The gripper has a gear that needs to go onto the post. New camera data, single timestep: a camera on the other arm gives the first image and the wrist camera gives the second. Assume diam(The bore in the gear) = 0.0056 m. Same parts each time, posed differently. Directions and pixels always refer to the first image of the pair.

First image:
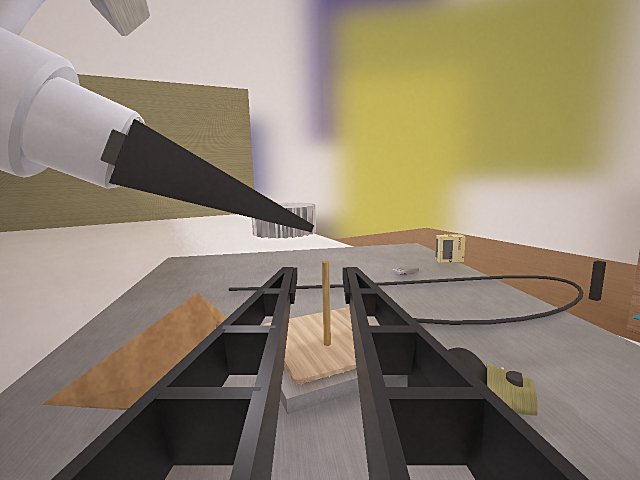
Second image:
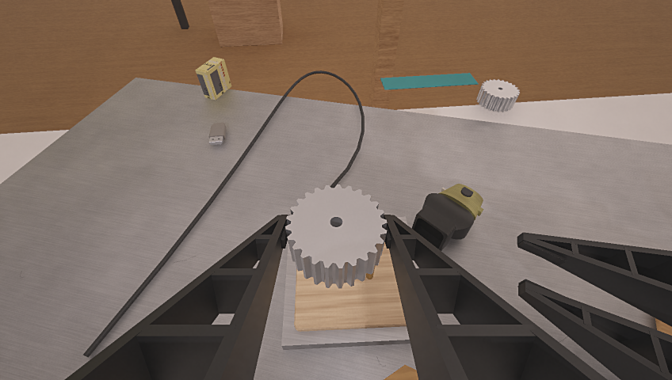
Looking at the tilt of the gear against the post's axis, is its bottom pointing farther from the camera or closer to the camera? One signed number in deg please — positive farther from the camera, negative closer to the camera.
0

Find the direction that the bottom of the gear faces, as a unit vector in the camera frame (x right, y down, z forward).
[0.03, 0.98, 0.19]

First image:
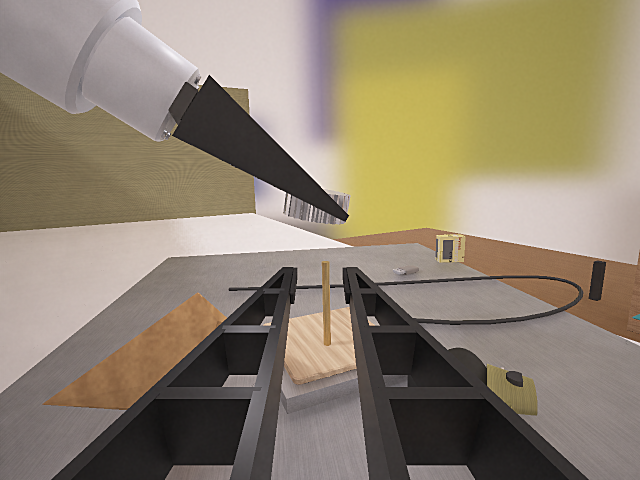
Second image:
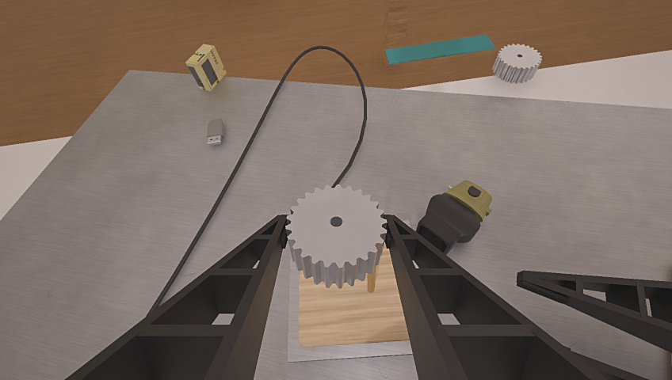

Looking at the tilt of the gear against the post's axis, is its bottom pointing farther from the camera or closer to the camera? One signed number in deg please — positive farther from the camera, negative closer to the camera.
1

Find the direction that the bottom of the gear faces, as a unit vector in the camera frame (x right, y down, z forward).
[-0.16, 0.96, 0.21]
